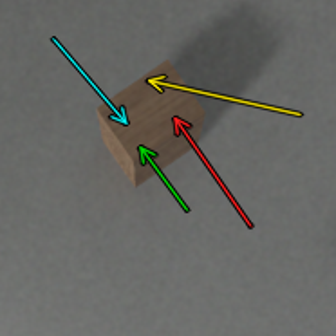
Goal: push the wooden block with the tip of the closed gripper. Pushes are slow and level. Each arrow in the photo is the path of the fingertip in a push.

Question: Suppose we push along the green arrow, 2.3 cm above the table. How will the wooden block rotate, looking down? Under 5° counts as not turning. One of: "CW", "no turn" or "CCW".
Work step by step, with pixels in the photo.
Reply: The push goes from [187, 210] to [140, 147].
In the photo, it goes mostly up.
The center of mass is at [150, 128]. Projected to the push's height, it's at [150, 118].
The push's line passes left of the center of mass.
Pushing up, left of the center of mass, turns it clockwise.
Answer: CW
